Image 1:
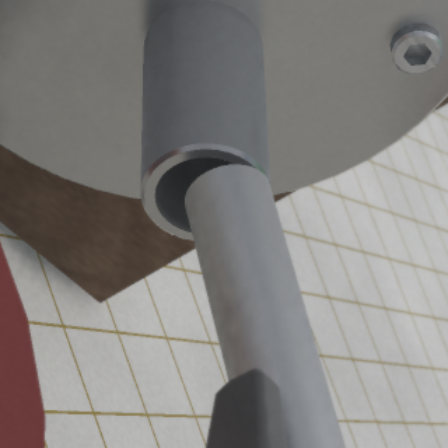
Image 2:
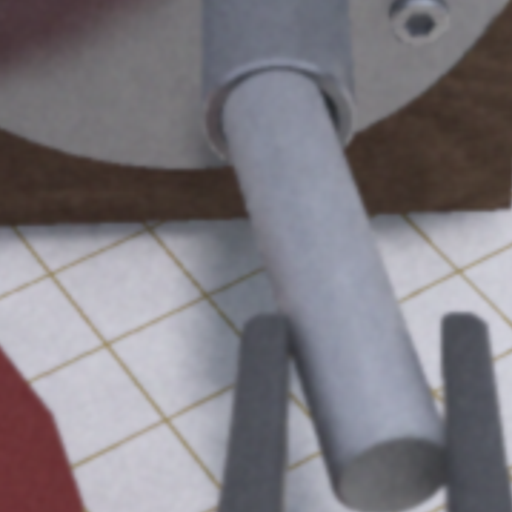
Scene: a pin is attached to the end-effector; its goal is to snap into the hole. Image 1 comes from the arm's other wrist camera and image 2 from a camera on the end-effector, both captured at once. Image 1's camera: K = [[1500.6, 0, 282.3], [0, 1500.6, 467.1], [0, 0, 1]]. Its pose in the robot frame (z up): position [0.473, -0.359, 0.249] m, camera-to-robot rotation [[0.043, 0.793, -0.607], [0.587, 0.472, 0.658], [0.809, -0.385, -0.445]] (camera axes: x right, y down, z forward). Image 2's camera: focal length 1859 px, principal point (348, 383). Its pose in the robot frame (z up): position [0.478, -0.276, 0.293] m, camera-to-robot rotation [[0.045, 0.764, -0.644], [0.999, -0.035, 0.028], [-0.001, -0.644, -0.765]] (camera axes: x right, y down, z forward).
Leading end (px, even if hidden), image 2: (271, 110)
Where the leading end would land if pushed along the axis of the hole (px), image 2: (271, 95)
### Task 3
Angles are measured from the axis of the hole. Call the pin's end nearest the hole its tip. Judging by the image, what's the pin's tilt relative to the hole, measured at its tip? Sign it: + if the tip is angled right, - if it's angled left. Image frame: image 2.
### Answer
-10°
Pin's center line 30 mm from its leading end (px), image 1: (292, 438)
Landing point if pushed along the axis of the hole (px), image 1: (226, 179)
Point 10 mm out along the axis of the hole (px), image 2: (281, 204)
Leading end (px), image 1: (226, 192)
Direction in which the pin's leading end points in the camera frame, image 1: [-0.22, -0.83, 0.51]
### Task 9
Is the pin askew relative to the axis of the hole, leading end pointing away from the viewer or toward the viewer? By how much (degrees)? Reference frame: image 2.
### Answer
Away, 5 degrees
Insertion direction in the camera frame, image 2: [-0.05, -0.76, 0.64]
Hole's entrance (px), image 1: (206, 196)
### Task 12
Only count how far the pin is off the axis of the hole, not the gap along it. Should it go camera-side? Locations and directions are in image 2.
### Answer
No.
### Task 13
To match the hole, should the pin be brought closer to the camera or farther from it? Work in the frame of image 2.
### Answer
Farther
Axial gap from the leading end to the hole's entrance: 2 mm
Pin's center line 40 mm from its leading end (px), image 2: (386, 451)
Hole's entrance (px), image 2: (279, 122)
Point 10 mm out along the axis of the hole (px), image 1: (207, 266)
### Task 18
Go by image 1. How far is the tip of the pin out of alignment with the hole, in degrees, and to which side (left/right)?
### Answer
10 degrees, left
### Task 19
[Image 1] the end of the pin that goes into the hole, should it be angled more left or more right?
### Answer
right
